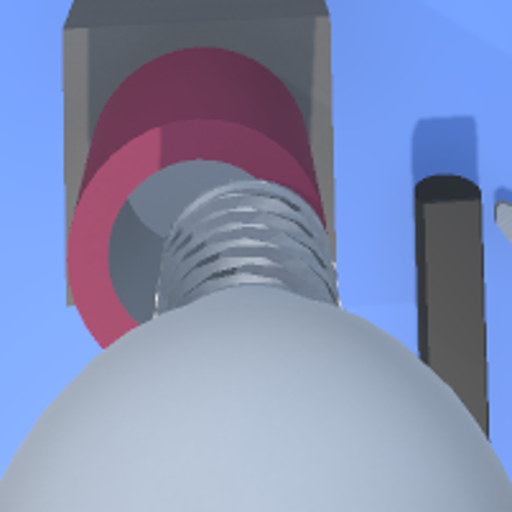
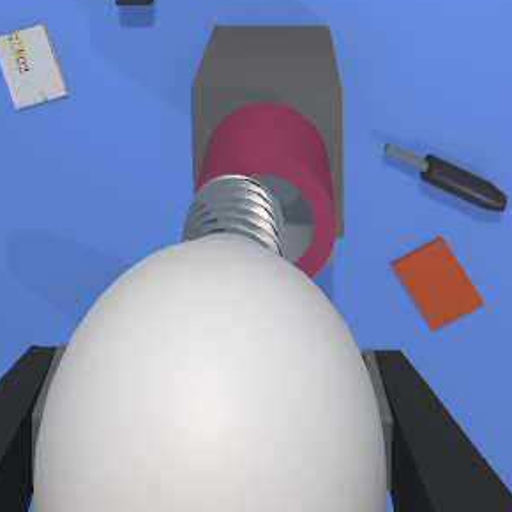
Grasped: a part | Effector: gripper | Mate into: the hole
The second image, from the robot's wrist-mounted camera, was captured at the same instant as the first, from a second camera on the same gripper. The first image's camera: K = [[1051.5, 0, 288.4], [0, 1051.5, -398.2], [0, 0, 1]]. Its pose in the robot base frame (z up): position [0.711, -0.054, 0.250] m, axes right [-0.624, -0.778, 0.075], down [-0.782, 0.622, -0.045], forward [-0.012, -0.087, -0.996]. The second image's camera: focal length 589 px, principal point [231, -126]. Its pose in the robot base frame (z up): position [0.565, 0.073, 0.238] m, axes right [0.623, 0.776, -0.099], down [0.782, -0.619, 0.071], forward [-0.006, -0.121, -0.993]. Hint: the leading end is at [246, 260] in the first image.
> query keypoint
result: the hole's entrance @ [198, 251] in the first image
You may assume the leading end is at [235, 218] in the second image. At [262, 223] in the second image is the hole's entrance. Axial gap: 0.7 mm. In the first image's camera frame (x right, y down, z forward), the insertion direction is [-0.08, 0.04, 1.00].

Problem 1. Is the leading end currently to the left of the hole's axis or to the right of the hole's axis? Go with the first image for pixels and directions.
right
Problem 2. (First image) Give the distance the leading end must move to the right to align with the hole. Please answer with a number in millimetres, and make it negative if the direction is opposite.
-7.1
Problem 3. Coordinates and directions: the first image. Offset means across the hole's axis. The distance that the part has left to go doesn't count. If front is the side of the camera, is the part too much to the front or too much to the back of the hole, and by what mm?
Too much to the back, 1.4 mm.
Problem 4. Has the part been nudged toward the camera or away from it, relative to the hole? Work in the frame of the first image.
Away from it
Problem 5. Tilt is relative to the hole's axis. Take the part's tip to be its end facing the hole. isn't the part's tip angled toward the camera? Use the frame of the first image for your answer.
yes
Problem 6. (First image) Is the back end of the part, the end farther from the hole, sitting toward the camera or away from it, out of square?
Away from it
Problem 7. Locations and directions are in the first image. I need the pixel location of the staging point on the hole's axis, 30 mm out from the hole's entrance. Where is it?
[195, 393]
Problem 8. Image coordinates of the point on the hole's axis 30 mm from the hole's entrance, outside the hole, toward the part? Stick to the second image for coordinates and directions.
[256, 315]
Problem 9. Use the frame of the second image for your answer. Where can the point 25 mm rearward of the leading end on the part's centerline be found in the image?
[227, 287]
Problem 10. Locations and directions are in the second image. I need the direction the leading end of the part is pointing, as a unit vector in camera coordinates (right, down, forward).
[0.07, -0.03, 1.00]
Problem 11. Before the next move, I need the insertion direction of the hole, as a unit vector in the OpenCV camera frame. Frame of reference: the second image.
[0.10, -0.07, 0.99]
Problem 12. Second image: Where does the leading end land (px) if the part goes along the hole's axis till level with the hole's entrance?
[235, 216]
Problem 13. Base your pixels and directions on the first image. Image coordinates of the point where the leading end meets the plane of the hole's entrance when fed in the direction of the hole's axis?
[246, 257]
